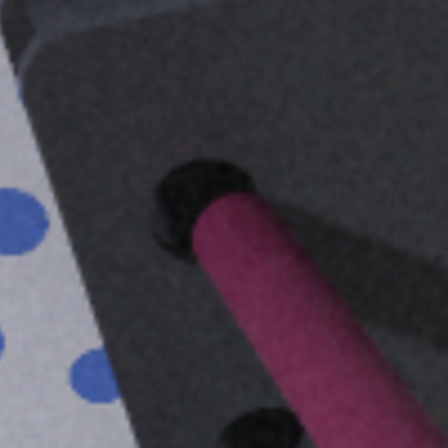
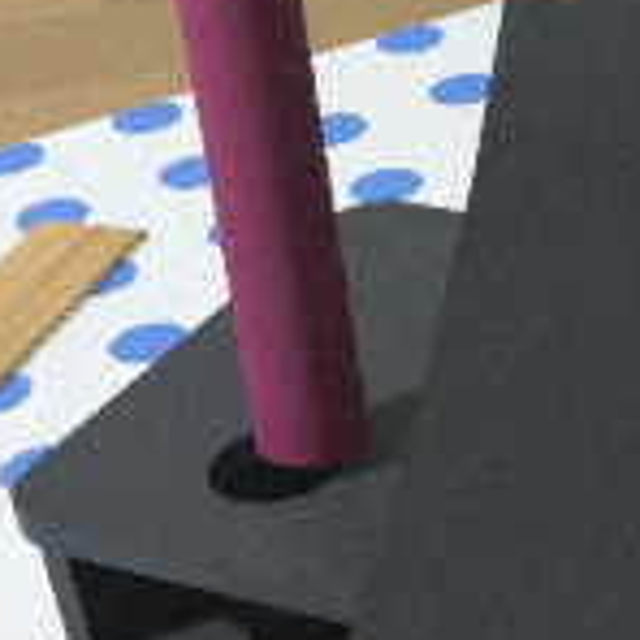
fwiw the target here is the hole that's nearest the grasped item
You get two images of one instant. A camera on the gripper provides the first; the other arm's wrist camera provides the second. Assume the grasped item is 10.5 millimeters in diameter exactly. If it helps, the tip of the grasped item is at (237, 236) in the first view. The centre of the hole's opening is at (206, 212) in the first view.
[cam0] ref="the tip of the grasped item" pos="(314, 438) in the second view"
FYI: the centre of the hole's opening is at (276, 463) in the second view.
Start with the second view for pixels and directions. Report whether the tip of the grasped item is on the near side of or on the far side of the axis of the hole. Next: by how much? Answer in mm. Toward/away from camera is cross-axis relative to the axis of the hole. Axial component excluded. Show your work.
The second view: tip at (314, 438), hole at (276, 463)
The first view: tip at (237, 236), hole at (206, 212)
Let g be the gap along the axis, d the offset away from the second view's camera, and s the offset to the right in the second view
s ≈ 3.8 mm
In the second view it looks 1.5 mm out along the axis: 0.85 g + 0.53 d = 1.5
In the first view it looks 2.0 mm across the axis (right is positive): 0.86 d + 0.51 s = 2.0
Solving: g = 1.7 mm, d = 0.1 mm
So: far side, 0.1 mm
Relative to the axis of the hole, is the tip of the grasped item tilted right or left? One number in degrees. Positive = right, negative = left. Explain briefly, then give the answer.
Tip at (314, 438)
30 mm back along its center line: (263, 137)
If it were straight, that would be at (248, 150)
The difference has a component of 17.4 px right
At about 11.66 px/mm, that's 17.4 / 11.66 = 1.5 mm
Its back end leans asin(1.5 / 30) = 3° that way, so its tip points left
So: -3
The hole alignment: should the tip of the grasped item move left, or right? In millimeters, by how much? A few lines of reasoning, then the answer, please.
Tip at (314, 438), hole at (276, 463)
Gap along the axis ≈ 1.8 mm
Pushed straight in, it lands at (317, 454)
Its miss has a component of 42.0 px right
Scale that way ≈ 10.92 px/mm
Offset = 42.0 / 10.92 = 3.8 mm
So: left, 3.8 mm
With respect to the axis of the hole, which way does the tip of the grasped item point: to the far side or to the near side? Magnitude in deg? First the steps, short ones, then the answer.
If it were straight, the grasped item would be seen about 58° from end-on
It's seen about 62° from end-on
Its back end leans 62 - 58 = 4° to the far side, so its tip points to the near side
So: near side, 4°
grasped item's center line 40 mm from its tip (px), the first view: (372, 431)
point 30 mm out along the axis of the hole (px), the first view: (275, 358)
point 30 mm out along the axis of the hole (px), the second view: (208, 177)
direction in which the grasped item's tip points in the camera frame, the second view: [0.03, 0.83, 0.55]
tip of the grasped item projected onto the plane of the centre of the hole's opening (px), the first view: (233, 229)
